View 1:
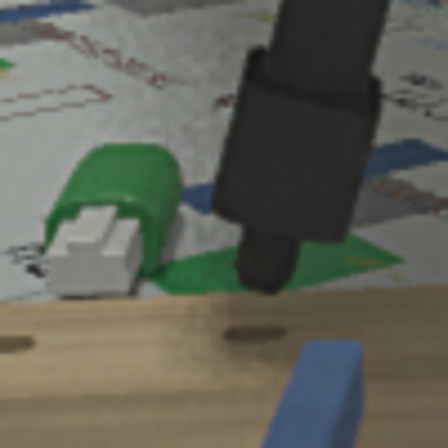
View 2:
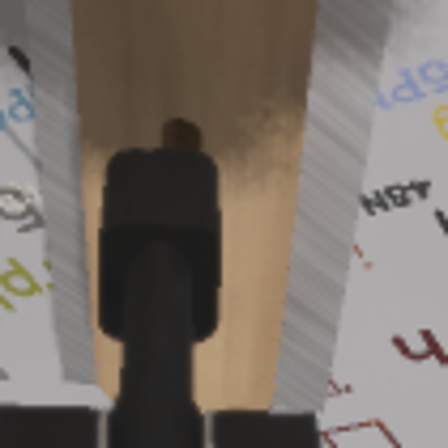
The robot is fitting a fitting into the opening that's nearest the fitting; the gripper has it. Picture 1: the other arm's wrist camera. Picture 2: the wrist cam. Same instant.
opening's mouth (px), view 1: [254, 333]
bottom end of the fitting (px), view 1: [259, 286]
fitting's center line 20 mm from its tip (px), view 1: [297, 143]
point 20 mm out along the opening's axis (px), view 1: [246, 178]
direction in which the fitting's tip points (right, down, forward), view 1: [-0.29, 0.88, 0.37]
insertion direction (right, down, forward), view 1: [0.01, 0.96, 0.29]
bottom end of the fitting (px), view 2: [162, 163]
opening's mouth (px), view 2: [181, 140]
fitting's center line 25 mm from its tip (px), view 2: [159, 269]
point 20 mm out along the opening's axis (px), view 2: [158, 251]
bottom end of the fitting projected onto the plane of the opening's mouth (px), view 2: [168, 135]
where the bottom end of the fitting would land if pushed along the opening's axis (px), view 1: [261, 327]

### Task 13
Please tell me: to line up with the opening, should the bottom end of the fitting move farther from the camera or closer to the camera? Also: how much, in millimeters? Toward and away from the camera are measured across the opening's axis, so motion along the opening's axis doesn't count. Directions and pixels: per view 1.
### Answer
1.7 mm closer

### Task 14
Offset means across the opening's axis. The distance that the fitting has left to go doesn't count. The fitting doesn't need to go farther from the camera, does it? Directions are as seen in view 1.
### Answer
No, it doesn't.

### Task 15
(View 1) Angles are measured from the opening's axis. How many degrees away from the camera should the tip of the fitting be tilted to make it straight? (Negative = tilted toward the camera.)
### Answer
-9°

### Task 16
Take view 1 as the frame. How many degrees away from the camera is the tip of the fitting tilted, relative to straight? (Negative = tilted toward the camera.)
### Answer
9°

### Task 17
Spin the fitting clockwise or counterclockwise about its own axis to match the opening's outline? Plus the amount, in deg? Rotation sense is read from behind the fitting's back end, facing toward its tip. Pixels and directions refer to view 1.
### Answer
0°

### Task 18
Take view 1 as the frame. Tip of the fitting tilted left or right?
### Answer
Left

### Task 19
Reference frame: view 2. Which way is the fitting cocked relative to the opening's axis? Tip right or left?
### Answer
left

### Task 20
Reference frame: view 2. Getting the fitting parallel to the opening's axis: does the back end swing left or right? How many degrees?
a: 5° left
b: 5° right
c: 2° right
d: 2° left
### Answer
a
